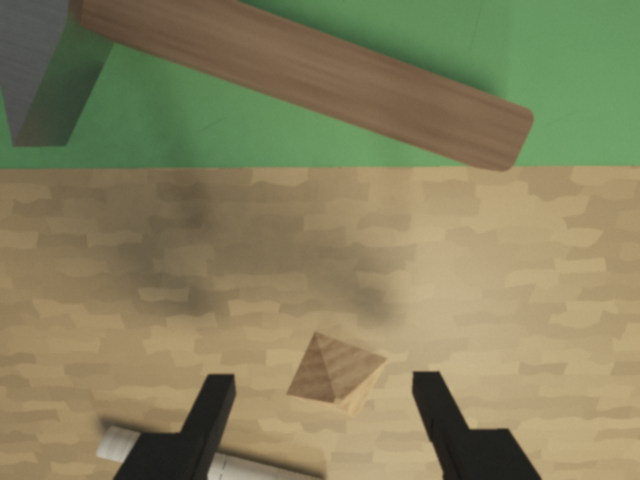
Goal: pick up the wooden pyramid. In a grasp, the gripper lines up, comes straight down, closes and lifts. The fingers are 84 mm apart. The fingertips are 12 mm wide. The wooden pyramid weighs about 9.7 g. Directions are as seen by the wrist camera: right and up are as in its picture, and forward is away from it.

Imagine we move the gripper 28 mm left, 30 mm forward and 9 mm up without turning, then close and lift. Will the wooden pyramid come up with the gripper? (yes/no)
no

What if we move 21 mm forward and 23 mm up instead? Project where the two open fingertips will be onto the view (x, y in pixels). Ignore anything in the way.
(245, 324) and (401, 322)

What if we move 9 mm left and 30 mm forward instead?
(232, 361) and (381, 359)

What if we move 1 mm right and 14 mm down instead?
(238, 413) and (414, 411)

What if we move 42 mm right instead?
(324, 384) and (500, 381)

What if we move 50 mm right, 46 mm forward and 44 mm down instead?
(335, 424) and (473, 422)
